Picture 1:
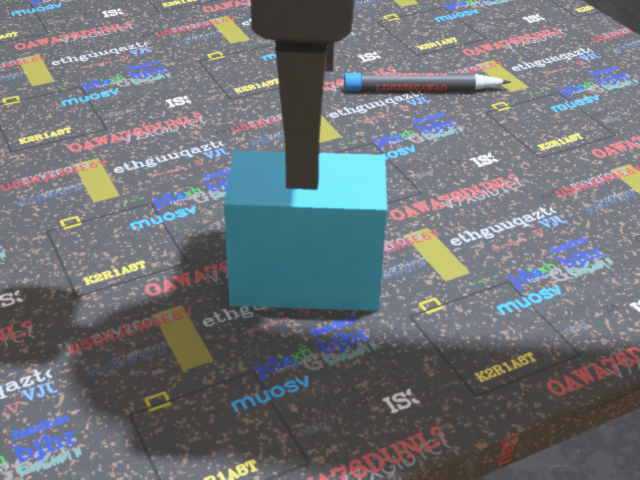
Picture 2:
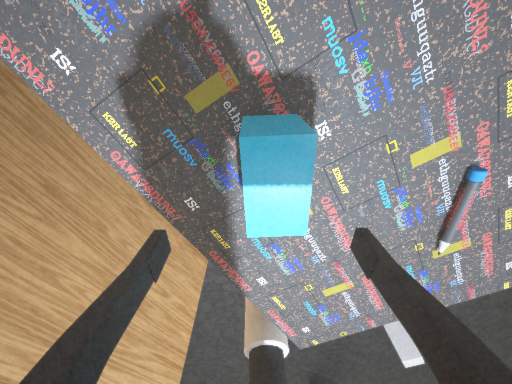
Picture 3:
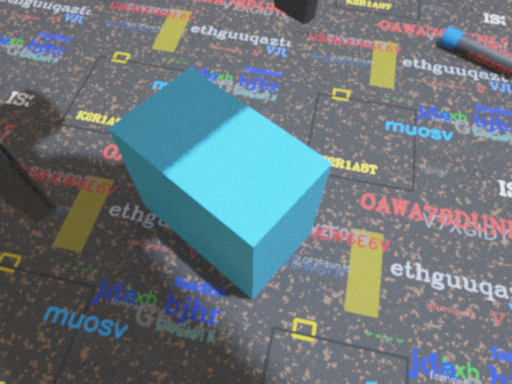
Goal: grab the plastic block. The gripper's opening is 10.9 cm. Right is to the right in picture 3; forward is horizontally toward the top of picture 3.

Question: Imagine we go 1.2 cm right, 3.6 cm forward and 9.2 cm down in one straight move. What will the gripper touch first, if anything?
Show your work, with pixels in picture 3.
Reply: Path of the gripper's tip: (183, 91) to (232, 158)
Height above the table: 12.5 cm to 3.3 cm
Nothing is in the way.
Answer: Nothing
